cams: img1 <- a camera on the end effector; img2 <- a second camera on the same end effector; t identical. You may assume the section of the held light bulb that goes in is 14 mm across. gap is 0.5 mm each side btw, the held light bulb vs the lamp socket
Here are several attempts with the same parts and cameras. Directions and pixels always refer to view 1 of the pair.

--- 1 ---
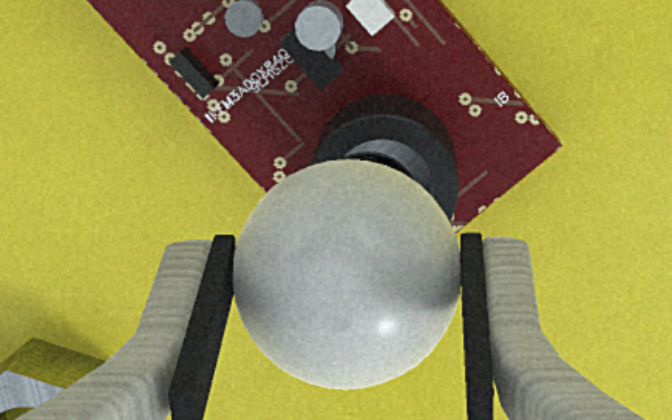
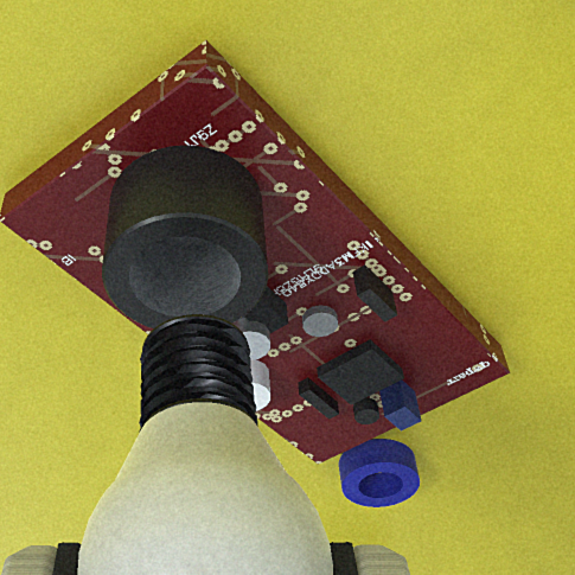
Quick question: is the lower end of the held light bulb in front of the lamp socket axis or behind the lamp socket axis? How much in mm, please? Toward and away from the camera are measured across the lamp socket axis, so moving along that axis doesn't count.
in front, 1.6 mm
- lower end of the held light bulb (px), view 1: [369, 198]
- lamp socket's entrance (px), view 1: [382, 189]
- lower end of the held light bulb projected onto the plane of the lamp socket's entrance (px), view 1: [373, 177]
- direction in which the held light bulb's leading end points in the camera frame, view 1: [0.02, -0.24, 0.97]

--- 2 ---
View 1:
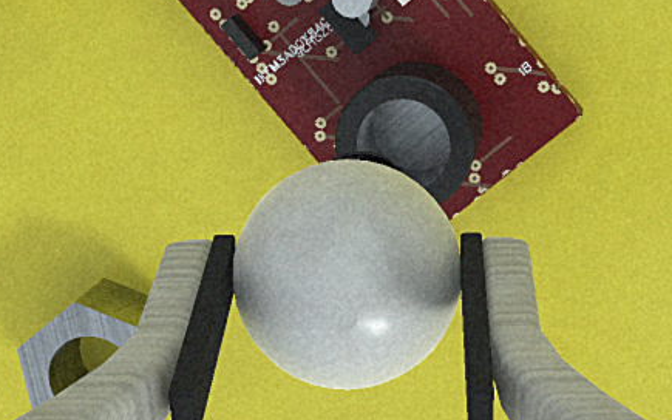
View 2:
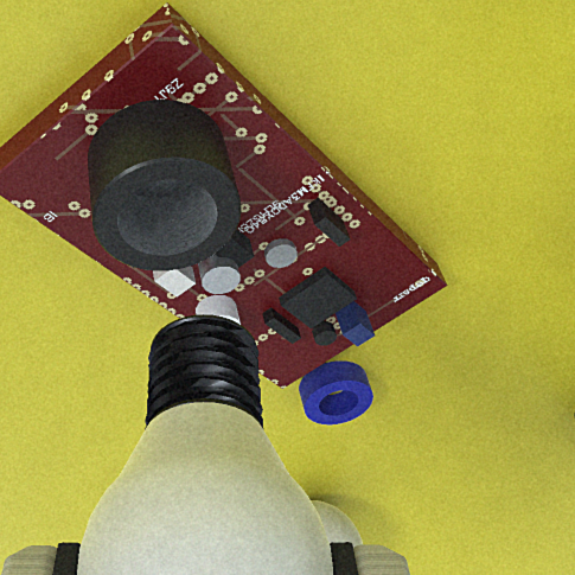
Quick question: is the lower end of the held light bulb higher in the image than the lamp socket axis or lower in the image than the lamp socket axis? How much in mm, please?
lower, 1.3 mm
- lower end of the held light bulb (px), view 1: [361, 197]
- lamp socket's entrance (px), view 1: [403, 145]
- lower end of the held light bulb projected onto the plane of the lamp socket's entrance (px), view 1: [393, 153]
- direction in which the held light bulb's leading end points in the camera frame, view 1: [-0.02, -0.24, 0.97]

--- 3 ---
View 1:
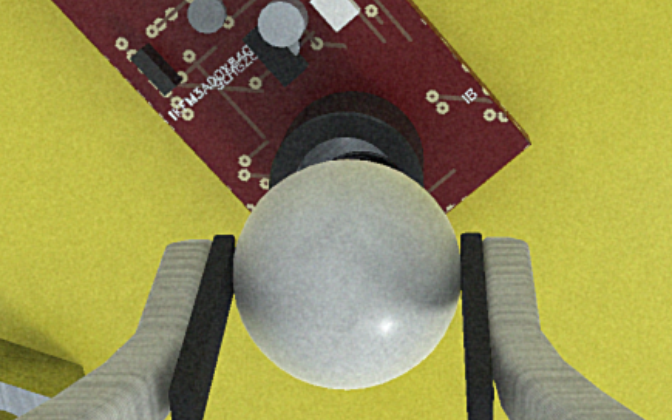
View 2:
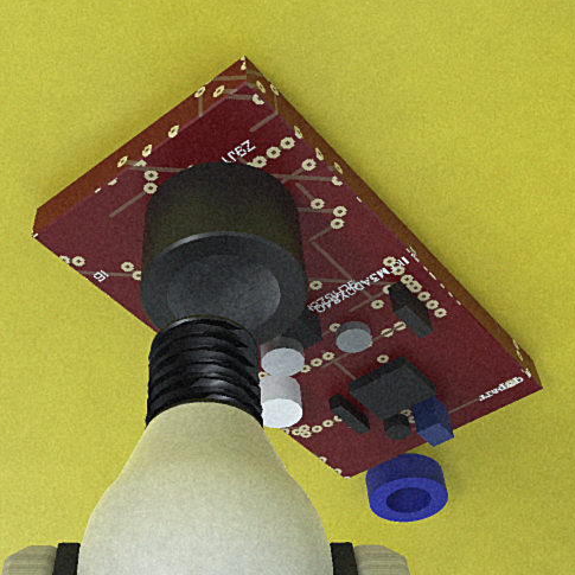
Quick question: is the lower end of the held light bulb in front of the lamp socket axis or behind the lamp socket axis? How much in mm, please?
in front, 1.6 mm
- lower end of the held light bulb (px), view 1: [361, 197]
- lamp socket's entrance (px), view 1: [346, 187]
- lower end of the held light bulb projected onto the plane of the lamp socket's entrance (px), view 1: [364, 181]
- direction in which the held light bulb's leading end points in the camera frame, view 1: [-0.02, -0.24, 0.97]

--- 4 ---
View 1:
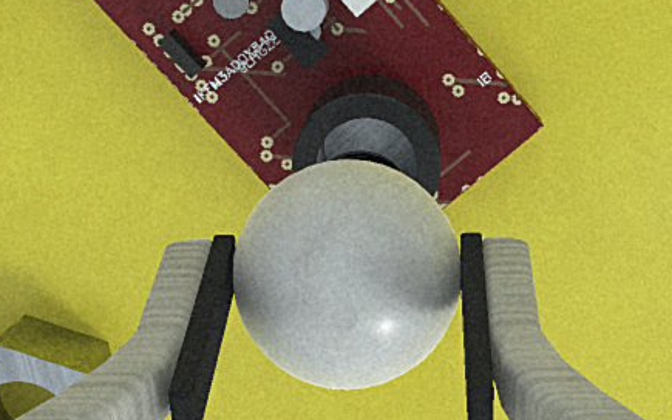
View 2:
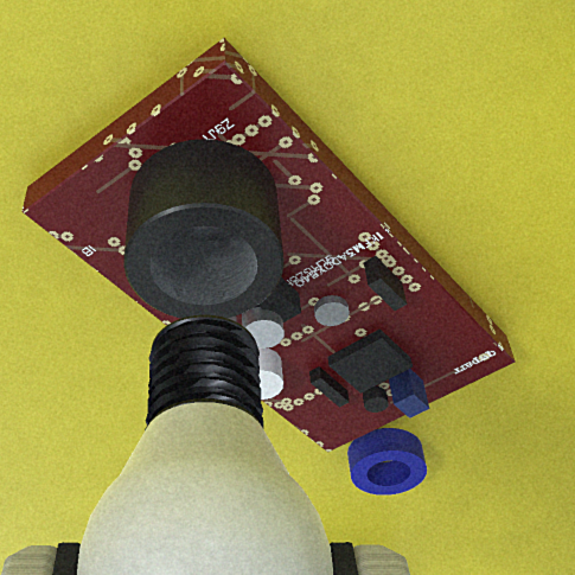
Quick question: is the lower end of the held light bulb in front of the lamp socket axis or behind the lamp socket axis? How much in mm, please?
behind, 0.1 mm
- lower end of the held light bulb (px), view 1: [361, 197]
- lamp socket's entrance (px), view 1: [366, 166]
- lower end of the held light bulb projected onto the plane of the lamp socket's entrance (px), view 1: [366, 167]
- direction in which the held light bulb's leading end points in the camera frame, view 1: [-0.02, -0.25, 0.97]
